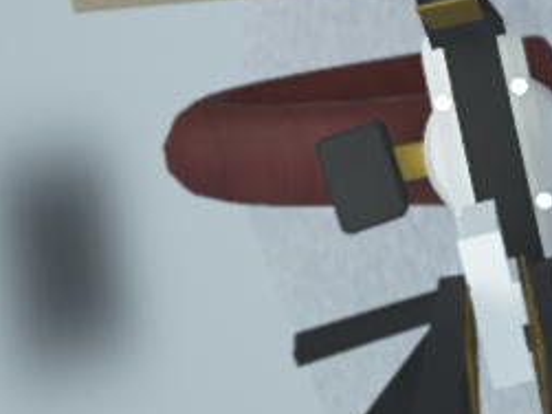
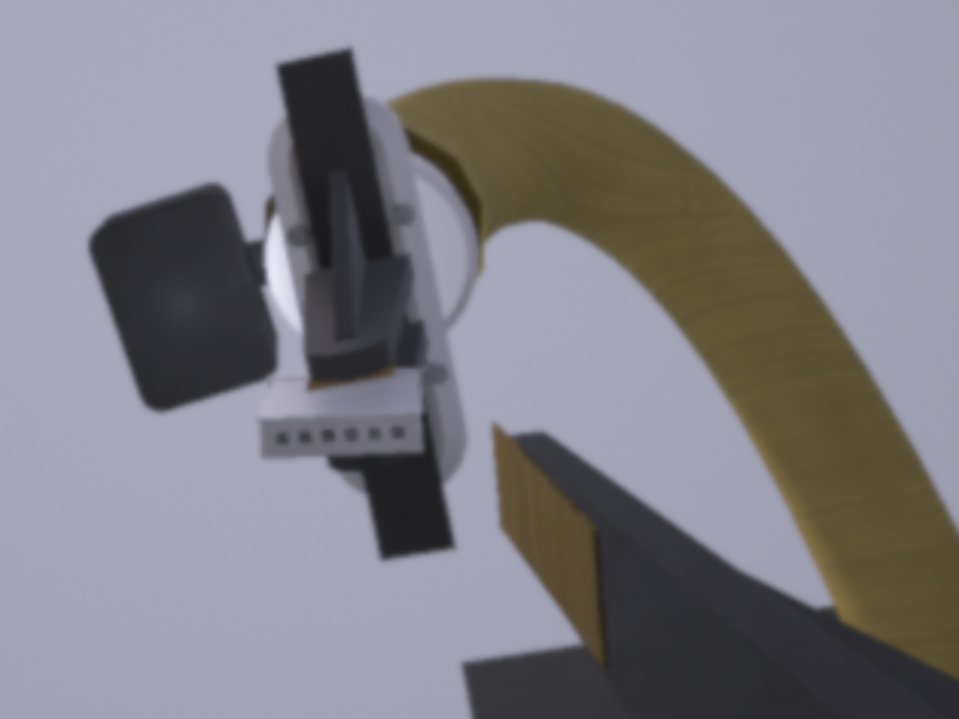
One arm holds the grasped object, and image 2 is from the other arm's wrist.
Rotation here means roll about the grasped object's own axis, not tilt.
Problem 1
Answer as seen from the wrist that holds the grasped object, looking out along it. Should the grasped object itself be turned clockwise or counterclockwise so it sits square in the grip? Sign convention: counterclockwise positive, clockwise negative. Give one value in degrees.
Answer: -7.3

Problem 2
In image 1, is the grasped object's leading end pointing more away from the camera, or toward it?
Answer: Away
